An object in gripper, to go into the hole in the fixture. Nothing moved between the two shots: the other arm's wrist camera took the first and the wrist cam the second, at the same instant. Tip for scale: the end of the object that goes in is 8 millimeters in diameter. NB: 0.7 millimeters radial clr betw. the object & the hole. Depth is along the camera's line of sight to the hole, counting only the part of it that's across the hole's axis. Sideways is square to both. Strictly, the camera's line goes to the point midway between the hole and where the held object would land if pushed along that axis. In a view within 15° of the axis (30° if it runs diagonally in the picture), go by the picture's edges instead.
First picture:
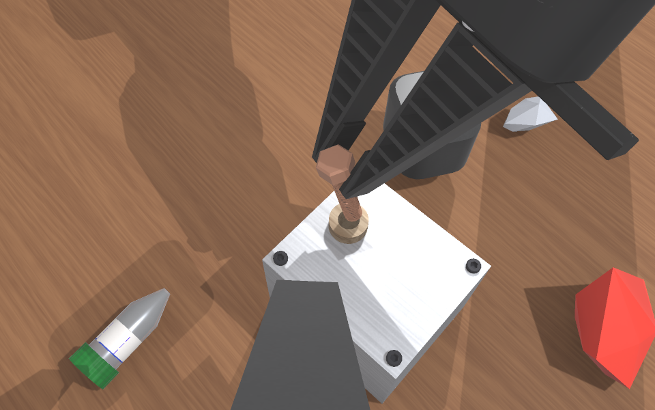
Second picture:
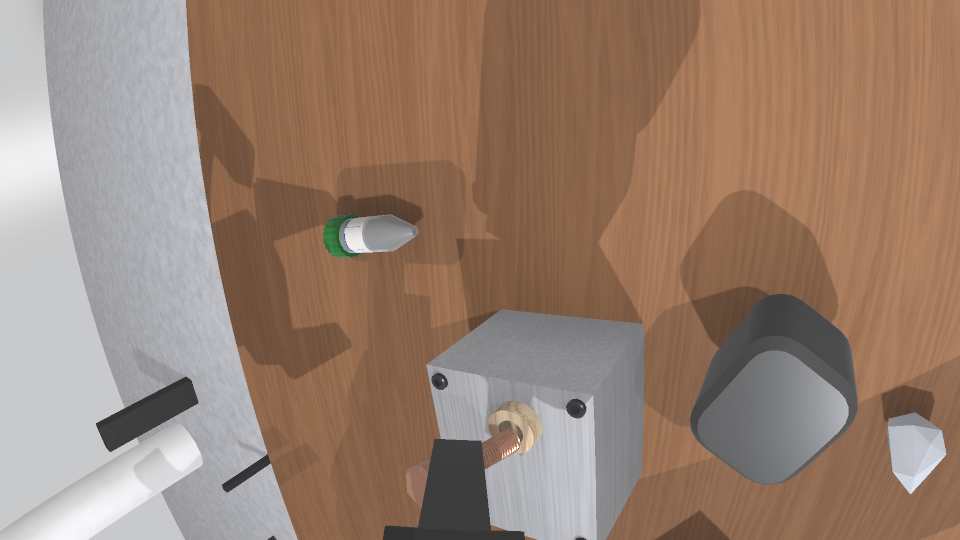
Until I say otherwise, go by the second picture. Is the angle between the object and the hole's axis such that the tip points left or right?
right
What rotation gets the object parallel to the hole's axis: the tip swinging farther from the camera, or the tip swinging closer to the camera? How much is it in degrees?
closer, 5 degrees
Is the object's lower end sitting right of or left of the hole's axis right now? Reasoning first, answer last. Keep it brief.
Tip at [511, 440], hole at [510, 432]
Gap along the axis ≈ 3.3 mm
Pushed straight in, it lands at [515, 435]
Its miss has a component of 5.8 px right
Scale that way ≈ 3.04 px/mm
Offset = 5.8 / 3.04 = 1.9 mm
Final answer: right
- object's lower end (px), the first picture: [353, 213]
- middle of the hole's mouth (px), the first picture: [348, 219]
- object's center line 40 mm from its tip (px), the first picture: [333, 159]
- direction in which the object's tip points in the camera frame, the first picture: [0.21, 0.50, 0.84]
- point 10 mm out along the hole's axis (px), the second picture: [494, 449]
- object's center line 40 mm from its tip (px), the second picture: [421, 489]
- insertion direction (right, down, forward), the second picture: [0.53, -0.31, 0.79]
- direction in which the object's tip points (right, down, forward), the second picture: [0.64, -0.10, 0.76]
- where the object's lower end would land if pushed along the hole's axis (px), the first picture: [352, 217]
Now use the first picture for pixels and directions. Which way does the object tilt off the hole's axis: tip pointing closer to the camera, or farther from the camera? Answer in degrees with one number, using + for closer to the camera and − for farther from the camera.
+2
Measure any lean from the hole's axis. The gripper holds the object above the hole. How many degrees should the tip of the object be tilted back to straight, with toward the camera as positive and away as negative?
-2°
